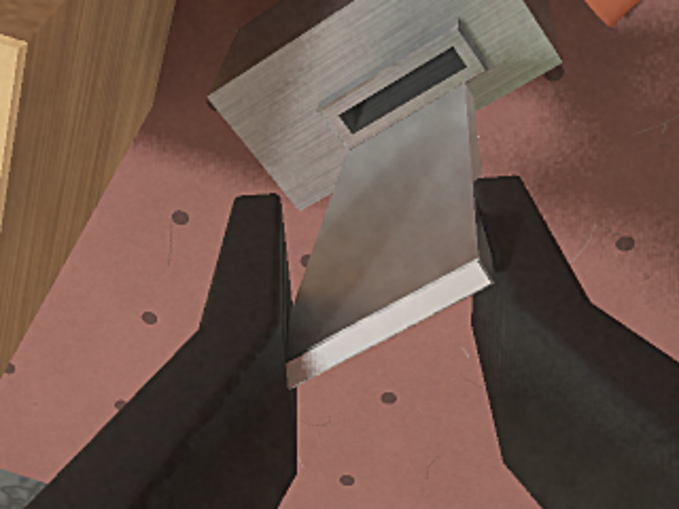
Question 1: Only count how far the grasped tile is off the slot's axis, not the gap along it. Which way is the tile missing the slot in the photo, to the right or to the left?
It's missing it to the right.

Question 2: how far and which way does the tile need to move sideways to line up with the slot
1.5 mm left

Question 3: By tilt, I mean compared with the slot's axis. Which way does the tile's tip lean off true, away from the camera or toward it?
Away

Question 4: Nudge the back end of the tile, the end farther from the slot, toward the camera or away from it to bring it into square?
Away from it

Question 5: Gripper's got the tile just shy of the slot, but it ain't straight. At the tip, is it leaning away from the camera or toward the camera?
Away

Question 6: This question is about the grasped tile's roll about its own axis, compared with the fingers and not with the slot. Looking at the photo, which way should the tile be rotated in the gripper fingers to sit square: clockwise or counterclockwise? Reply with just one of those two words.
clockwise

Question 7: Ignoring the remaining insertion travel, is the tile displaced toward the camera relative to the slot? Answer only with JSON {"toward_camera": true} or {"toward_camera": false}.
{"toward_camera": true}

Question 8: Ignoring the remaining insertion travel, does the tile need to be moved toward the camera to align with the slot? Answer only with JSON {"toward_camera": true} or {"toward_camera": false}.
{"toward_camera": false}

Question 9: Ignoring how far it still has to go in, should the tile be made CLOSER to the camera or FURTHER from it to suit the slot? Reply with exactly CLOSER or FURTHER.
FURTHER
